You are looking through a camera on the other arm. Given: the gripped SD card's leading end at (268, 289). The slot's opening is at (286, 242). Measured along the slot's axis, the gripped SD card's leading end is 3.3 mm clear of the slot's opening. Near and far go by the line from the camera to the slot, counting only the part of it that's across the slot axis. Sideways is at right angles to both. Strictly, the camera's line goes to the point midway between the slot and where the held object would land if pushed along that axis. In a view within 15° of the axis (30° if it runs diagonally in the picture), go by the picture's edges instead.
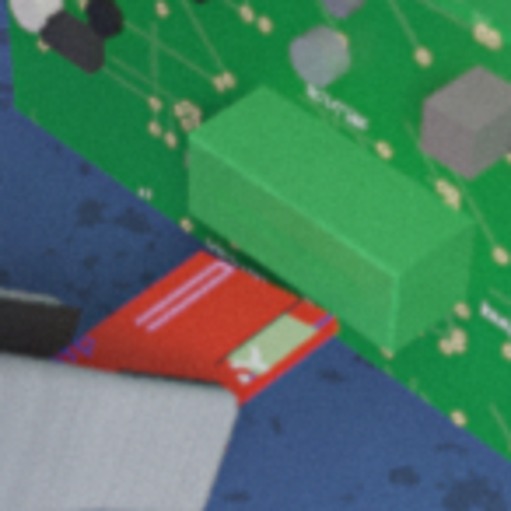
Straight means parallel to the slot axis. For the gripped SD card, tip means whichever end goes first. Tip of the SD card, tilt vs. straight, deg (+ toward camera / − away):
2°
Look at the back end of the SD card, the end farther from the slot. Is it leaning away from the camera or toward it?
Away
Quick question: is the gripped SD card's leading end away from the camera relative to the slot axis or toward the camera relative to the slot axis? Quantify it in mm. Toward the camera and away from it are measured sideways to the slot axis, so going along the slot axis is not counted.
away, 4.4 mm
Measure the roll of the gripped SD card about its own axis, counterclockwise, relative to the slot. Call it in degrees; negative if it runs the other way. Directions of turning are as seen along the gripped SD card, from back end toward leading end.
13
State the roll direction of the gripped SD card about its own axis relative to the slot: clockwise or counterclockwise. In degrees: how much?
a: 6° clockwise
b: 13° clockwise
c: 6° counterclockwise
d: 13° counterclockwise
d
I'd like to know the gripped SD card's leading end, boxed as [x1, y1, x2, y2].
[202, 251, 339, 329]
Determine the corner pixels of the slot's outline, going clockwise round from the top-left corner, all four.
(215, 185), (361, 285), (359, 302), (215, 202)
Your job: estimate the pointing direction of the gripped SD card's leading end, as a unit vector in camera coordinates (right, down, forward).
[0.76, -0.52, 0.39]
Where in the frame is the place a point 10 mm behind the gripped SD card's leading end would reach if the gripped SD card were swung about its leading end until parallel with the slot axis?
(211, 328)
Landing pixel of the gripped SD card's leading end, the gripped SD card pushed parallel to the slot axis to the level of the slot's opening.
(287, 276)
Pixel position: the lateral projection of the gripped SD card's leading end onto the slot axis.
(267, 255)
